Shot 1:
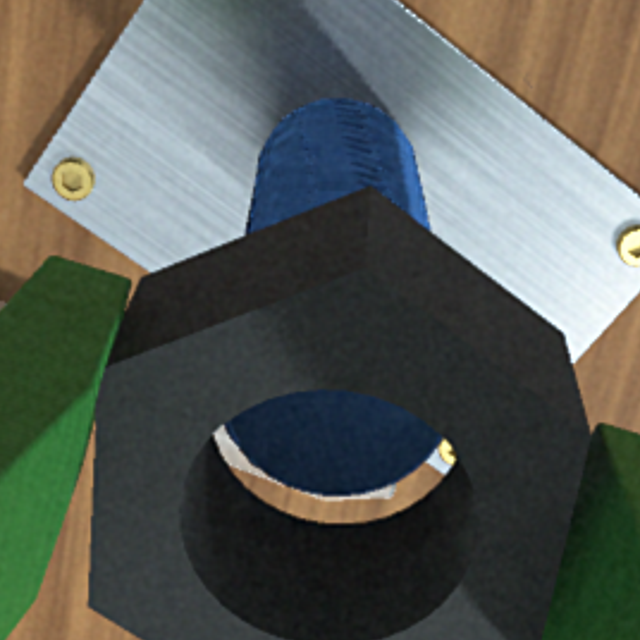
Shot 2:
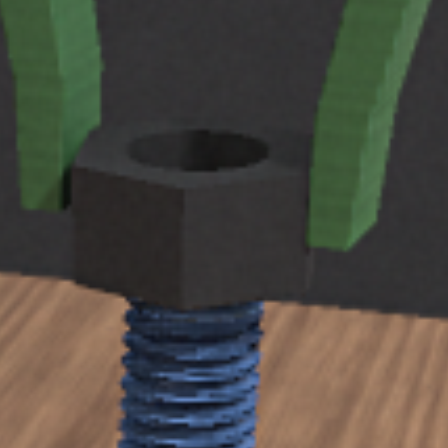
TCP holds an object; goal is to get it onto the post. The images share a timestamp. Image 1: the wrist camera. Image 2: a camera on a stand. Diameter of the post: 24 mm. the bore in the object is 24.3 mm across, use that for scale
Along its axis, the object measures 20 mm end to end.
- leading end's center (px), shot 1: (338, 412)
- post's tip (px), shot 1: (338, 396)
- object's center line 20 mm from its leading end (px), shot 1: (328, 522)
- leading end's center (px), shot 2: (196, 269)
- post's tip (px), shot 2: (194, 290)
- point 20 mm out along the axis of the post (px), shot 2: (201, 174)
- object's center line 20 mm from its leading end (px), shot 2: (197, 152)
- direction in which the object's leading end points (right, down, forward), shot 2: [0.01, 0.93, 0.37]
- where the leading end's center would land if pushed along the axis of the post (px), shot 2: (195, 290)
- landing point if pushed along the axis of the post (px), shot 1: (338, 396)

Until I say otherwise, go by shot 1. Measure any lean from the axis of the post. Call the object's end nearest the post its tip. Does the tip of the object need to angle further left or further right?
Further left

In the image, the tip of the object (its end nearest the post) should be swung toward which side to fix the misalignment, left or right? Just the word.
left
